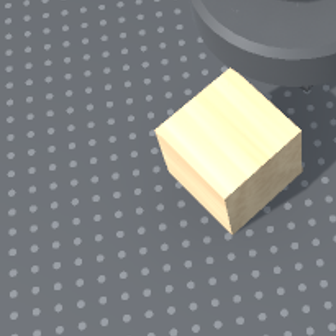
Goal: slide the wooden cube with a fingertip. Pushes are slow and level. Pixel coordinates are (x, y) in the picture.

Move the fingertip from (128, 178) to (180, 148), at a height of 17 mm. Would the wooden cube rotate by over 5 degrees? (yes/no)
yes
